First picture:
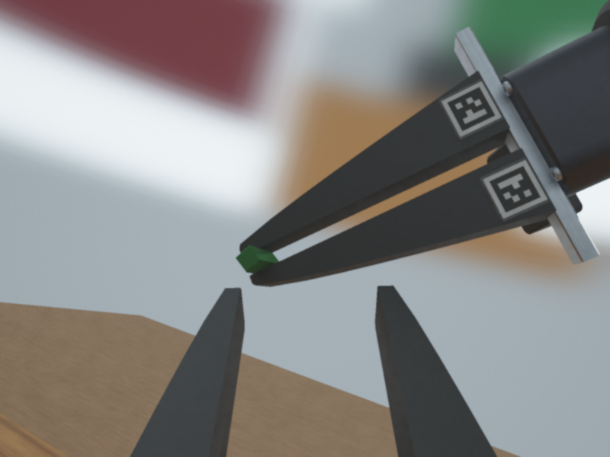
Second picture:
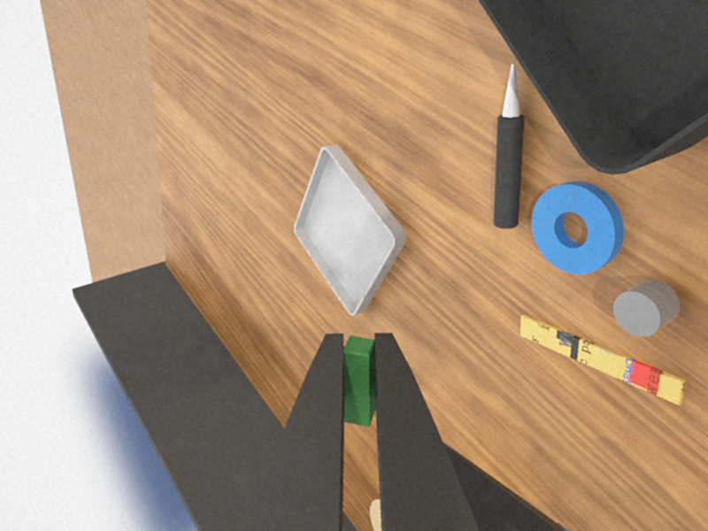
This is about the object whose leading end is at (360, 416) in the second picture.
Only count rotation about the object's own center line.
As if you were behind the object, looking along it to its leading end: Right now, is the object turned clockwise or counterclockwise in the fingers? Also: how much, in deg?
clockwise, 17 degrees

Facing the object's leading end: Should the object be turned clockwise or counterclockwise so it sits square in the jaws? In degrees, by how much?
clockwise, 17 degrees

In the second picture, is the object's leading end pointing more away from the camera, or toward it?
away
